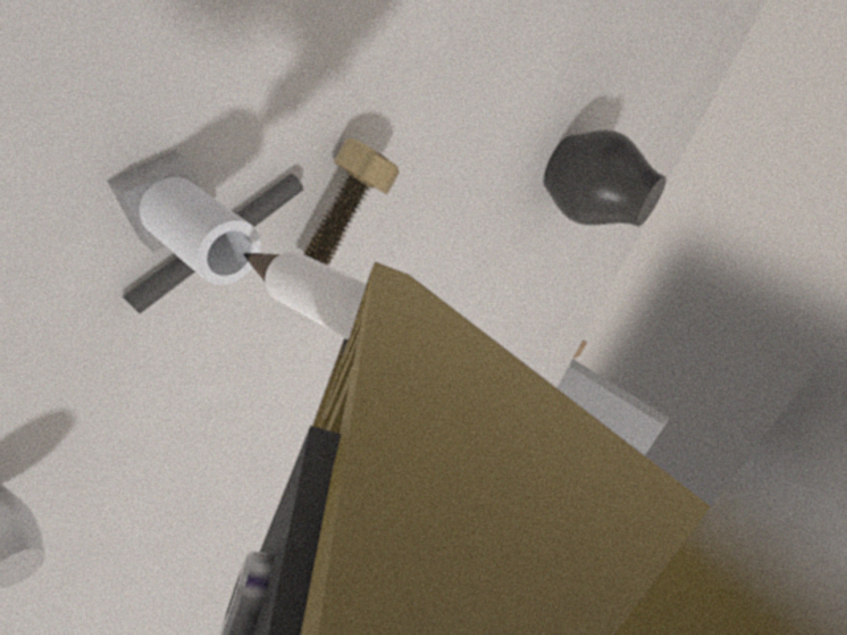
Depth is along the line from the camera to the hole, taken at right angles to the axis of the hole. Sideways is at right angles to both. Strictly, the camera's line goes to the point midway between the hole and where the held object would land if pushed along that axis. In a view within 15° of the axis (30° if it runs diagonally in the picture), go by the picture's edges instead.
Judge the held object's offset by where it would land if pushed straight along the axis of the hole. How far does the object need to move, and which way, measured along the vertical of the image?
3 mm toward the bottom
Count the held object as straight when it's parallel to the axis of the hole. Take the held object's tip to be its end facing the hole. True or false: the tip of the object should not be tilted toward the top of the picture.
False
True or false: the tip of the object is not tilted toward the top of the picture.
True
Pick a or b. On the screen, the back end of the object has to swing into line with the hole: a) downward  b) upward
a
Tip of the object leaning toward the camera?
No
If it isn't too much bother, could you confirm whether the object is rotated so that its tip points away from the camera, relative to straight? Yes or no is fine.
Yes
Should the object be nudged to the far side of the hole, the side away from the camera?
No
